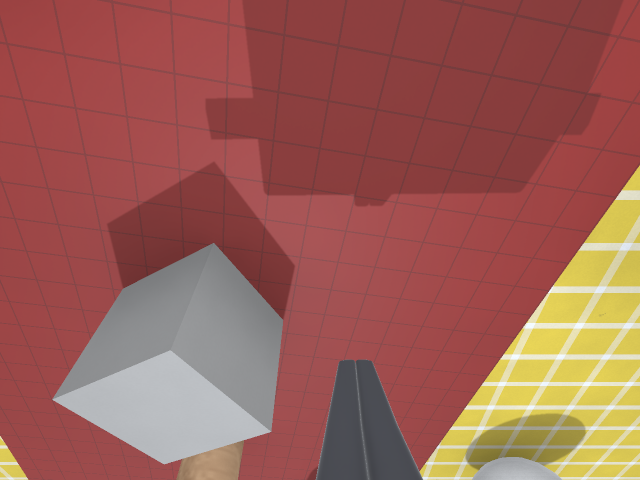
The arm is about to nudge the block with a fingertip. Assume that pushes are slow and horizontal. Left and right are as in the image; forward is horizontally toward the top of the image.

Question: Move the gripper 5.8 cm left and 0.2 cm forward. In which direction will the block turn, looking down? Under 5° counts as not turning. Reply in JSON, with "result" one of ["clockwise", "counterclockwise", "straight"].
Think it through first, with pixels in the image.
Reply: The push goes from (355, 363) to (174, 359).
In the image, it goes mostly left.
The center of mass is at (189, 352). Projected to the push's height, it's at (171, 403).
The push's line passes above the center of mass.
Pushing left, above the center of mass, turns it counterclockwise.
Answer: {"result": "counterclockwise"}

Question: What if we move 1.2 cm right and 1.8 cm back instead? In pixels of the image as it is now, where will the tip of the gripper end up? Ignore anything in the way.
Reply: (386, 395)
